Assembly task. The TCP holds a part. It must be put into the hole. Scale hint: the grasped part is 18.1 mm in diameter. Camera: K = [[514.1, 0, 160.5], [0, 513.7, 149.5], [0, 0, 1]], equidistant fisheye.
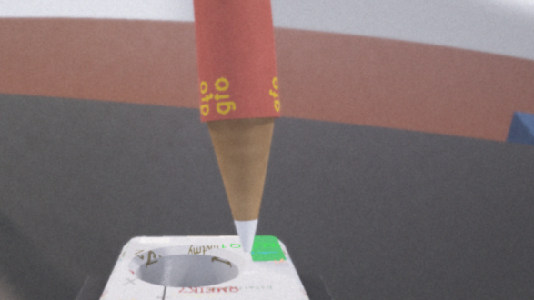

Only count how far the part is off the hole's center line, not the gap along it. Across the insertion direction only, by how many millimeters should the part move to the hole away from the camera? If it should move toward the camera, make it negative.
-2.1 mm
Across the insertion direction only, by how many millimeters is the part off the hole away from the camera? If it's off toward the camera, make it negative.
+2.1 mm
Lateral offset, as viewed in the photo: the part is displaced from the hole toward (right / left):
Right
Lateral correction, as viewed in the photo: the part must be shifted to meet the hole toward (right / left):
Left
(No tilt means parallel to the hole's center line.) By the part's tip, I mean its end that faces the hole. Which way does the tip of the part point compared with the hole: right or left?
Right
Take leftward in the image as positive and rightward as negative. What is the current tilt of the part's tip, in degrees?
-2.6°
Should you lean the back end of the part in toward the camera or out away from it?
toward
